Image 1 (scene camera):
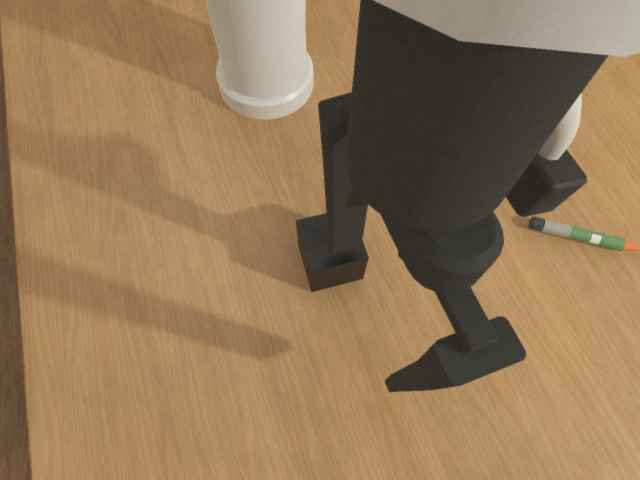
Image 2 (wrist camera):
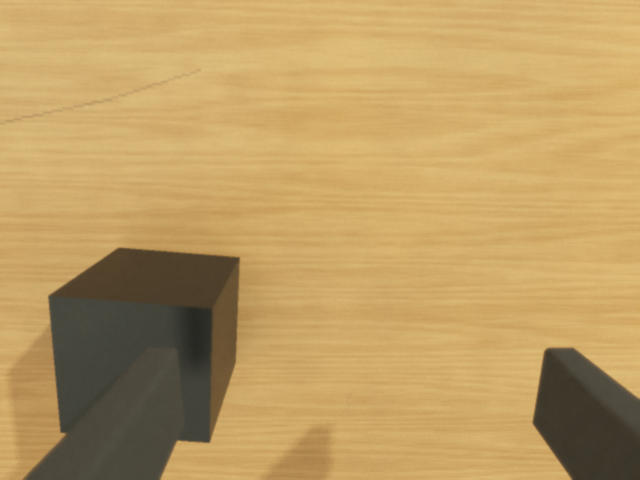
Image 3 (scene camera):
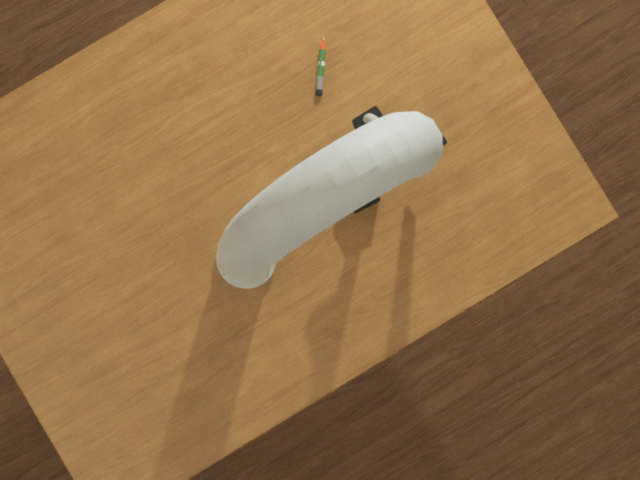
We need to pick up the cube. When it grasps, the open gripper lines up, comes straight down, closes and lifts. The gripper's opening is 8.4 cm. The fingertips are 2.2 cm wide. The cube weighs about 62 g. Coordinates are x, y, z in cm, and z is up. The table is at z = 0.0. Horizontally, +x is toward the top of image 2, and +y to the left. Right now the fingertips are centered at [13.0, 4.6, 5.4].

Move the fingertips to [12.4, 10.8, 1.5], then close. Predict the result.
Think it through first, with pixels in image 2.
Open fingertips: [26, 334] and [287, 334]
Their height above the table: 1.5 cm
Way in: clear.
The fingers overlap it by 2.6 cm from their tips.
Width at the pads: 4.2 cm
Once gripped, the pads press on it head-on.
Weight: about 62 g
Center of mass: [159, 335], 0.2 cm horizontally from the middle of where it's gripped
The pads can hold that.
Answer: It's held firmly, and lifts cleanly.

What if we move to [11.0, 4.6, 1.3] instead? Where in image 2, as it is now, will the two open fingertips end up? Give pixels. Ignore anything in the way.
[222, 366] and [471, 366]

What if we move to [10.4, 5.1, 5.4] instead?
[169, 479] and [502, 479]
